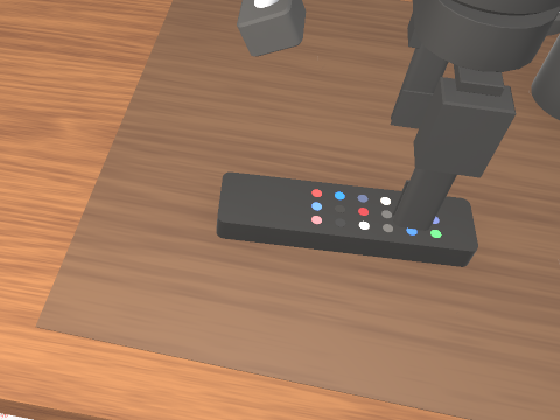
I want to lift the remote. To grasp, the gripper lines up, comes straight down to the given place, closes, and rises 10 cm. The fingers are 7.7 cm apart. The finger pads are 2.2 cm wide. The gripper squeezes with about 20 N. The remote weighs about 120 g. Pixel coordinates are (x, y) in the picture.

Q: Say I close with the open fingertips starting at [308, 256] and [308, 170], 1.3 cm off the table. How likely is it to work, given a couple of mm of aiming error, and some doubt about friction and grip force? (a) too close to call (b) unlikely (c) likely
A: c
